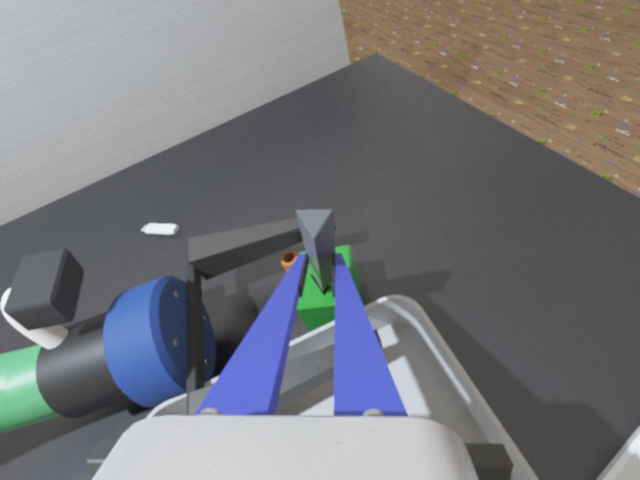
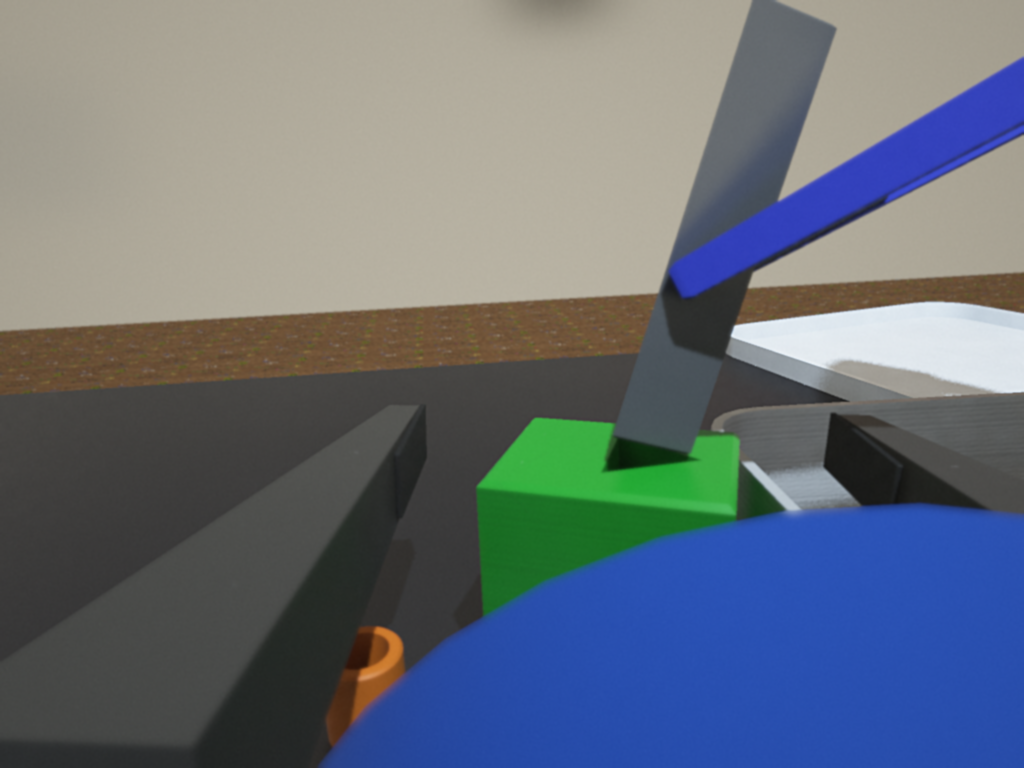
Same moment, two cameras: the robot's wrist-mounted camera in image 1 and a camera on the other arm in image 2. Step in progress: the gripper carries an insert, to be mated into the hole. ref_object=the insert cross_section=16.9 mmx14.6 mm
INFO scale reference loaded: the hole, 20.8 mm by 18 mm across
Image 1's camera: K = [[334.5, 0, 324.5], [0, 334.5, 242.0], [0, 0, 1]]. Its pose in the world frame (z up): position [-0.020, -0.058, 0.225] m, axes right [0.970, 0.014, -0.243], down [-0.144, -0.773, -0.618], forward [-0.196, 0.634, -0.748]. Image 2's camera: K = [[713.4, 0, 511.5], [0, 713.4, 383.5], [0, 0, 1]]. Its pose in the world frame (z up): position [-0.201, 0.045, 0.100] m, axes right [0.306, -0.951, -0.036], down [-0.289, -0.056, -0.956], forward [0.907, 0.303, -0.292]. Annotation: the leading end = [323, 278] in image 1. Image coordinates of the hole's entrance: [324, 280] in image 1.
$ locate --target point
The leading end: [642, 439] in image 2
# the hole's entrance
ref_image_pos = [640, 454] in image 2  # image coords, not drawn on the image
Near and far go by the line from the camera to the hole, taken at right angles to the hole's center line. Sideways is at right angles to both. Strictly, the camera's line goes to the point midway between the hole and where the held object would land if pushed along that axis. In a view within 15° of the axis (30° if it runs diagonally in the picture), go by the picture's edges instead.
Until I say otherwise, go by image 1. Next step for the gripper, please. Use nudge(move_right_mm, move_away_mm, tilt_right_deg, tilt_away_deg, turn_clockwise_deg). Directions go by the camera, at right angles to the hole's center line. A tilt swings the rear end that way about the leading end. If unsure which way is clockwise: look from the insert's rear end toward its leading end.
nudge(0.1, 0.3, -5, 18, -2)

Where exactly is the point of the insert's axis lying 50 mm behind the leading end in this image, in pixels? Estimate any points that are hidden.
[318, 247]

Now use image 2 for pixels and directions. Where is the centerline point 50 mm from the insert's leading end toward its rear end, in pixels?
[724, 189]

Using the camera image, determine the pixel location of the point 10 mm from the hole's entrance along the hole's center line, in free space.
[641, 407]

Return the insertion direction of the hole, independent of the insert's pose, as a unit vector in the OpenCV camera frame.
[0.04, 0.96, 0.29]

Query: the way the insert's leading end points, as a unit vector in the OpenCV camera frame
[-0.27, 0.95, 0.18]

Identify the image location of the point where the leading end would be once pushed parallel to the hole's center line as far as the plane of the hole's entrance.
[642, 455]

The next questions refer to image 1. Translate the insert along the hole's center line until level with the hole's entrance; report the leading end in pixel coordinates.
[324, 280]
